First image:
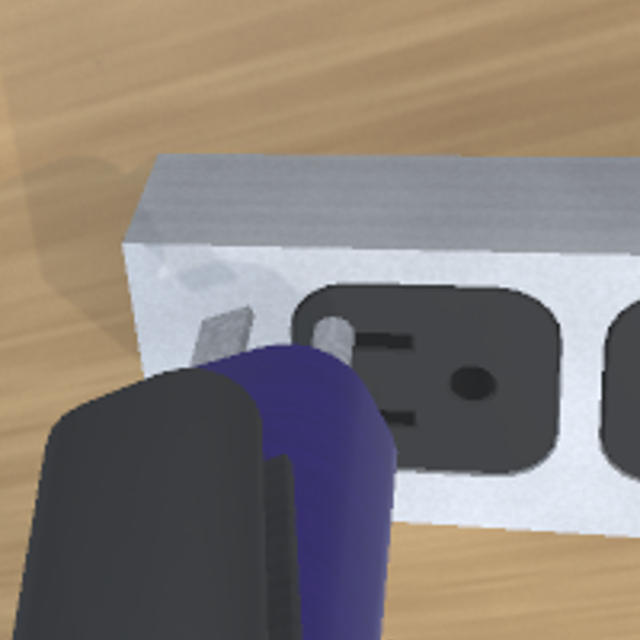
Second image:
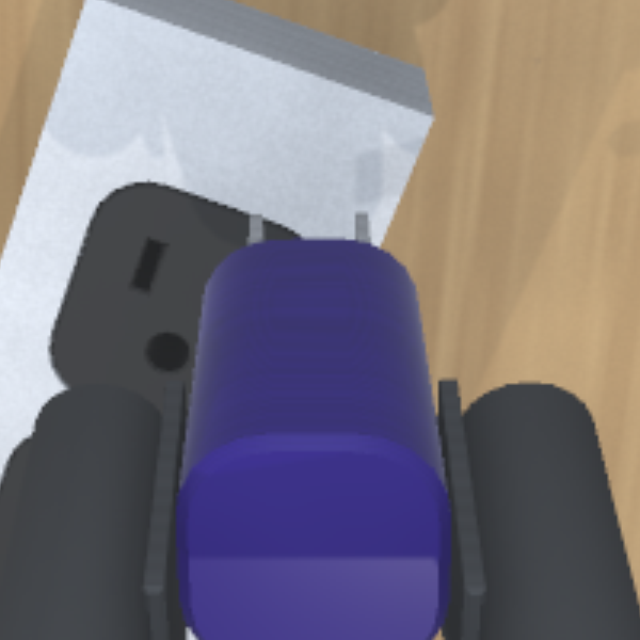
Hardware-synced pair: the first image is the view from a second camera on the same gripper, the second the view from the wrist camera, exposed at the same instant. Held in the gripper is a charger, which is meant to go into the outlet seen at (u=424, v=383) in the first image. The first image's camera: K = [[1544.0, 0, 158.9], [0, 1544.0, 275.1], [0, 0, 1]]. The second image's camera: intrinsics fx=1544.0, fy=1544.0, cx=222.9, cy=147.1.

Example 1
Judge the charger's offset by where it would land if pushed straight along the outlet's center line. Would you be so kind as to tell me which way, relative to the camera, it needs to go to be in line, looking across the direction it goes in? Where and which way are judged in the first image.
Away from the camera
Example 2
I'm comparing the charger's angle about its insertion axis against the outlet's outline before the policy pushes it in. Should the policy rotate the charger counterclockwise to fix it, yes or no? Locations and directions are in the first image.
No.
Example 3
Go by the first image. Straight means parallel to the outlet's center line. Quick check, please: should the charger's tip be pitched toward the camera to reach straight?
Yes
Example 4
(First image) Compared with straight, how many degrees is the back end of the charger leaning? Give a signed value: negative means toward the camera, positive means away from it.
-2°
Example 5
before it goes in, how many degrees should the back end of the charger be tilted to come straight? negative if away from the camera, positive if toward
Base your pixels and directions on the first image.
-2°
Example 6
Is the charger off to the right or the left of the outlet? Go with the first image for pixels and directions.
It's off to the left.
